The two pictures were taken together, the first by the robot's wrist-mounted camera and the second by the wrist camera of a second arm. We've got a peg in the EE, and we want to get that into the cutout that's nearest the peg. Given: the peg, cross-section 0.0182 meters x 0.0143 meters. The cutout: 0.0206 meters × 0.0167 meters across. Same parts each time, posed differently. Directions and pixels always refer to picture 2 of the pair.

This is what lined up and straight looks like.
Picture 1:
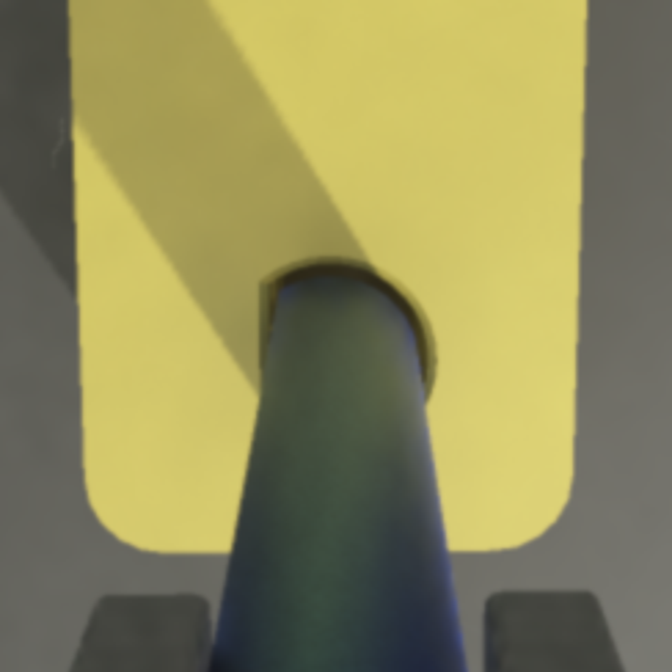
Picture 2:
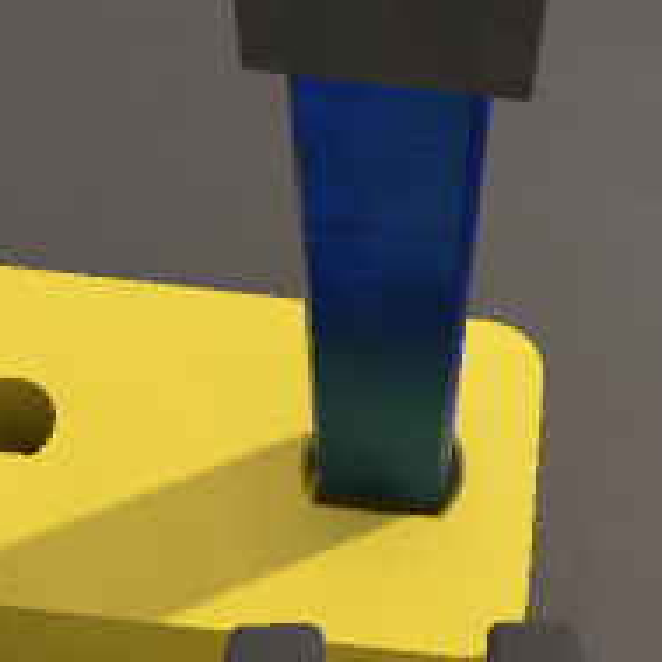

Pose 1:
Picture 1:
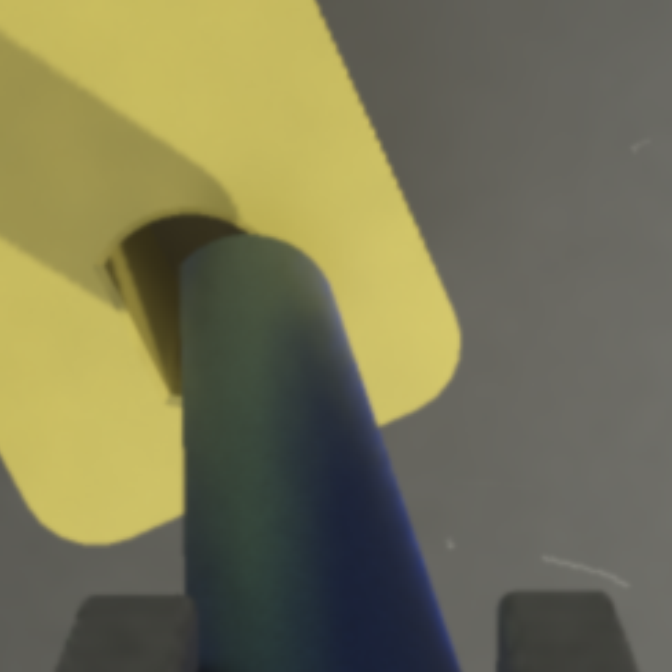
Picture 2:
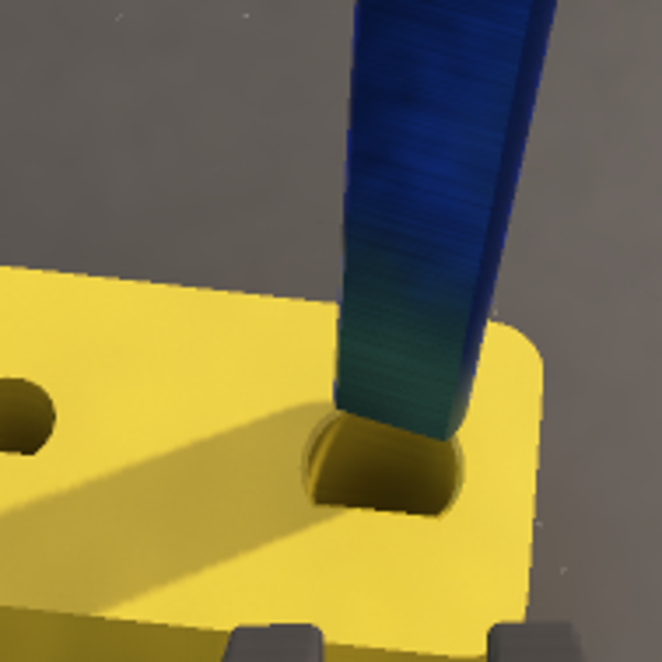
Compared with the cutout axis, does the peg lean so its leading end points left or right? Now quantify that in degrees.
left, 3°
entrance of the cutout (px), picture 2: (383, 465)
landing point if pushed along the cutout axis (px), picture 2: (400, 427)

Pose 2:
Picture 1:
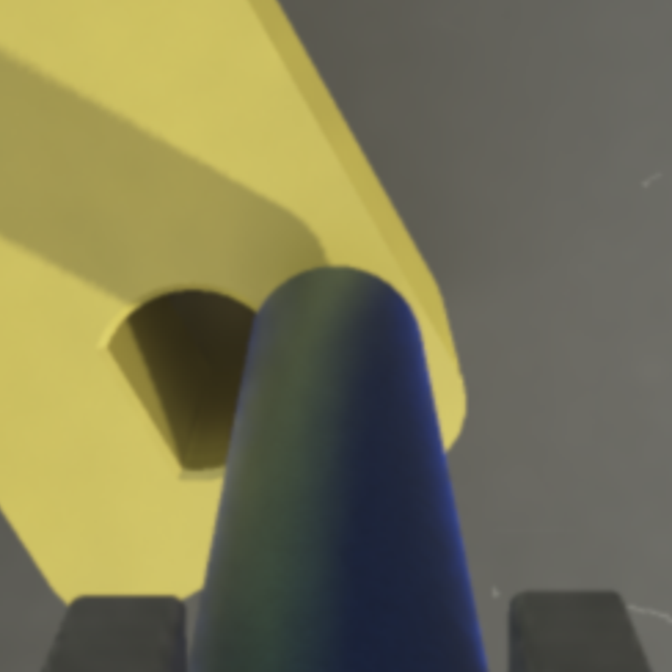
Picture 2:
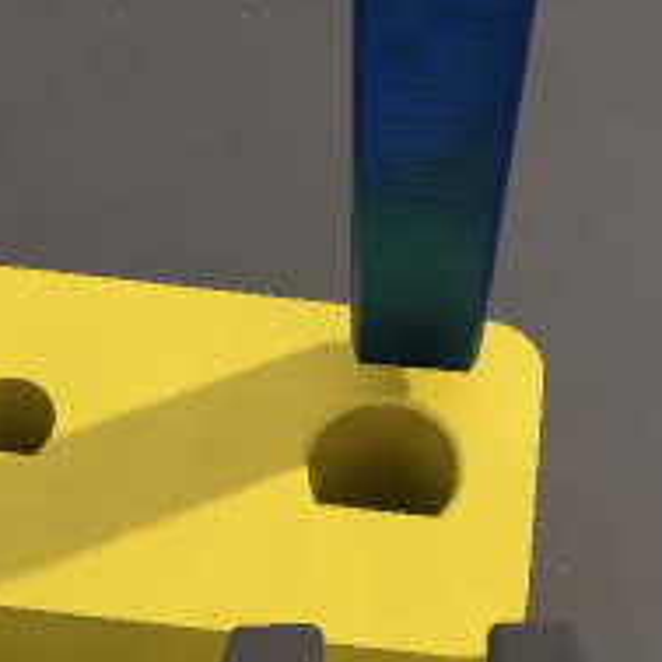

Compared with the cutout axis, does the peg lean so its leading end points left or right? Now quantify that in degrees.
left, 1°
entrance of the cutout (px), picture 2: (383, 465)
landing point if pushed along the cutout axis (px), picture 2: (415, 367)

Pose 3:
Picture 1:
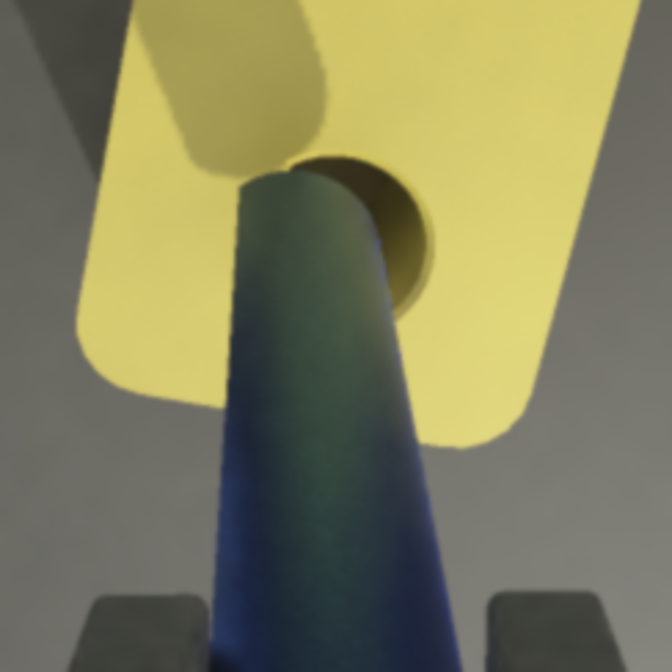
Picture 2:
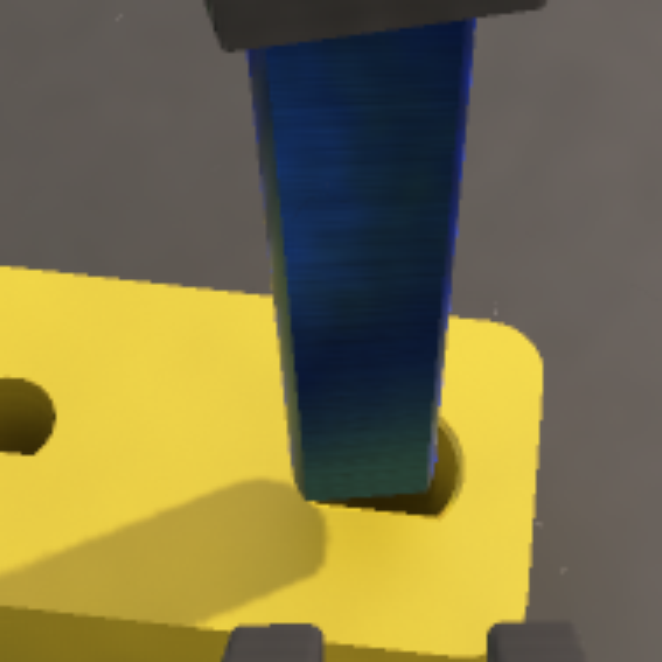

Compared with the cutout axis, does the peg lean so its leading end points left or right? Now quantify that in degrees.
0°
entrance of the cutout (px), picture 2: (383, 465)
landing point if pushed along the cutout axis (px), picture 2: (363, 497)

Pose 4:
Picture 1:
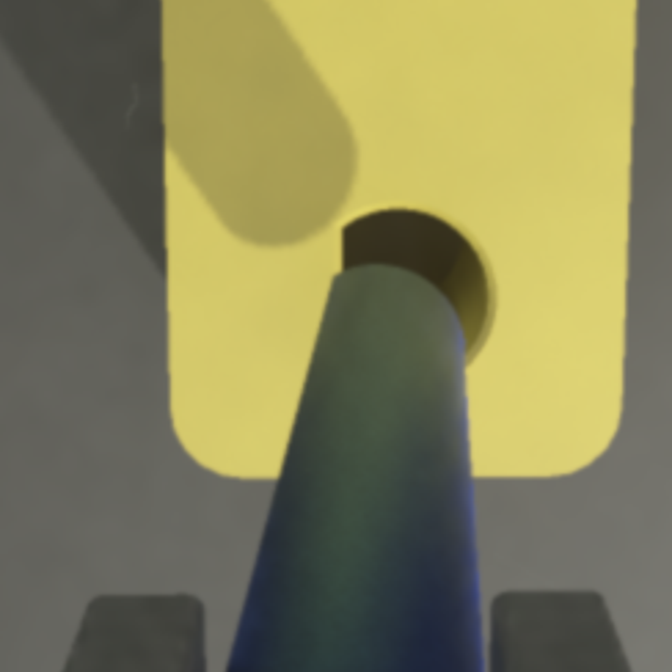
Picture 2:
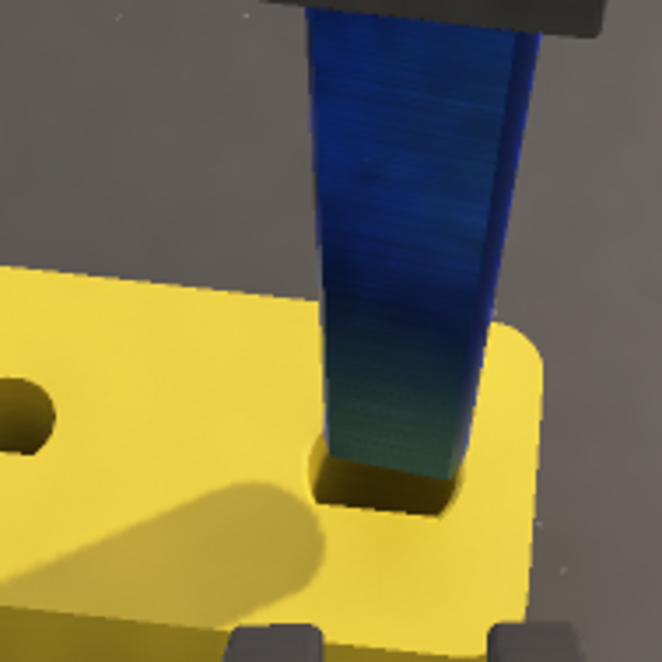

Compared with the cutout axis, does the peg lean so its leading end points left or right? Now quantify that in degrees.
left, 1°
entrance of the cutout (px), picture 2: (383, 465)
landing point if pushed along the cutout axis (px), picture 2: (395, 484)

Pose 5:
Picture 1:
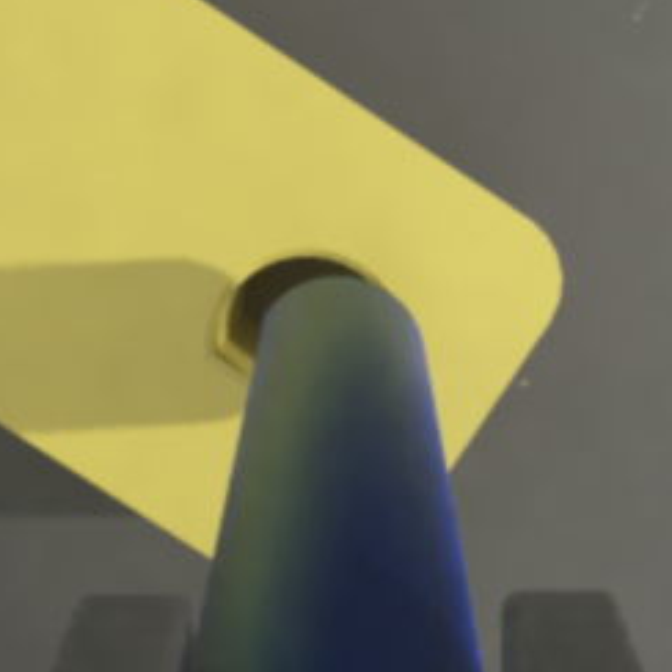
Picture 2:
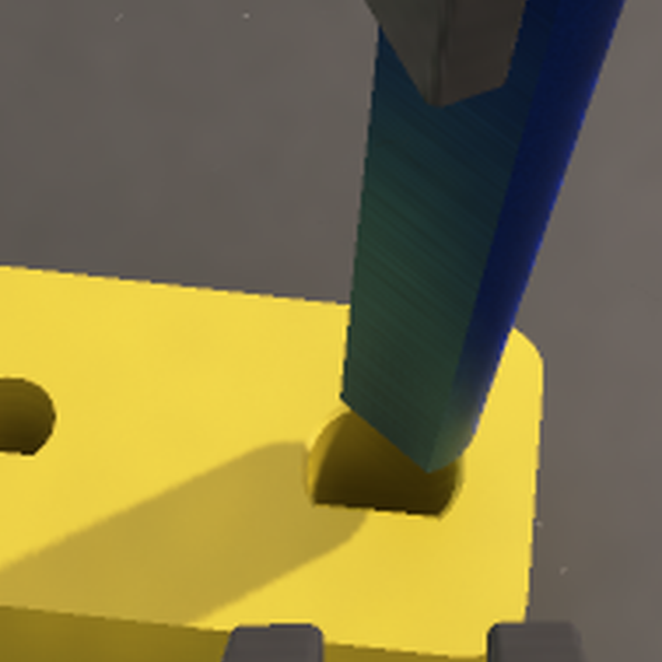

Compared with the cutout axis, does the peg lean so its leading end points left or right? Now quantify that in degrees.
left, 4°
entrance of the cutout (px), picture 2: (383, 465)
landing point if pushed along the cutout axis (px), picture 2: (407, 452)
